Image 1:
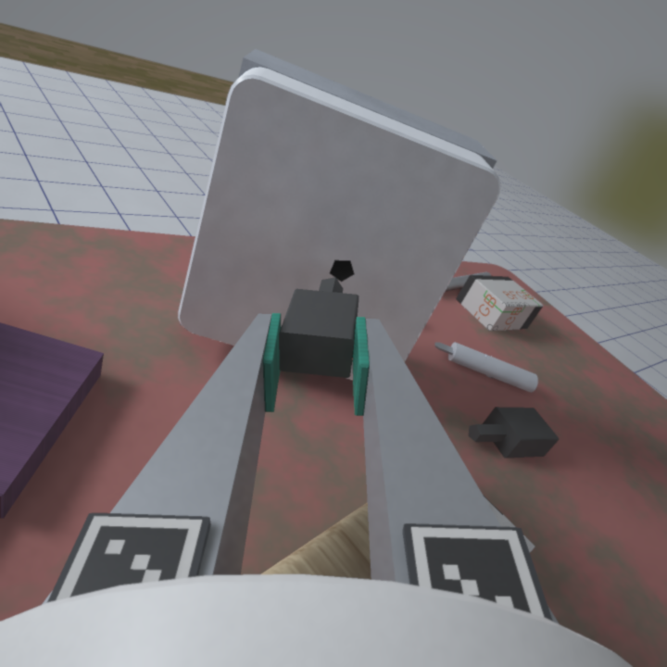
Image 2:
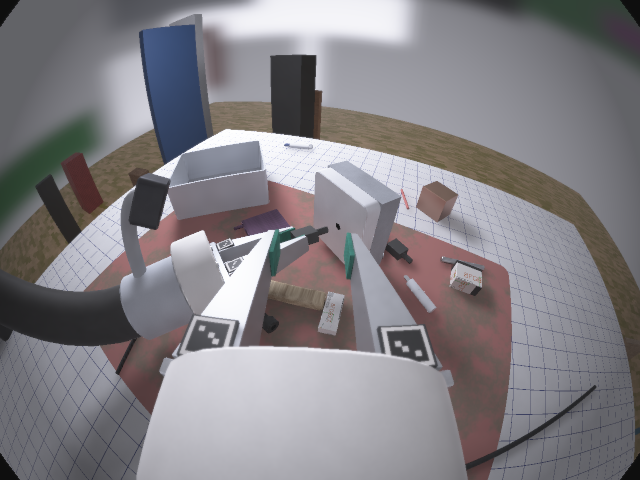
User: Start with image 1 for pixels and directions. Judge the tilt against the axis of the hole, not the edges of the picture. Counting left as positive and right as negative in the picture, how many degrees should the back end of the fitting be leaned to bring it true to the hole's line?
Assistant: -6°
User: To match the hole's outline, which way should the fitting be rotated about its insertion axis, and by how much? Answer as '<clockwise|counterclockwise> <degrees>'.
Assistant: clockwise 17
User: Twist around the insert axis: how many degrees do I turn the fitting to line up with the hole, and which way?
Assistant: 17°, clockwise
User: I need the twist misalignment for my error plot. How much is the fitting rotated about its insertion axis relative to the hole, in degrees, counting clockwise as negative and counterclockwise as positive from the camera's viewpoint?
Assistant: 17°
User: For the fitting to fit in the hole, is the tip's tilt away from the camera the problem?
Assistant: Yes
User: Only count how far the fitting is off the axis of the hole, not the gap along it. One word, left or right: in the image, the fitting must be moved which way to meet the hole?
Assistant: right
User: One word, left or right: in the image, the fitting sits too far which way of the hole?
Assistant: left
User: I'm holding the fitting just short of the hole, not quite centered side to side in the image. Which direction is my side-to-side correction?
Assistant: Rightward.
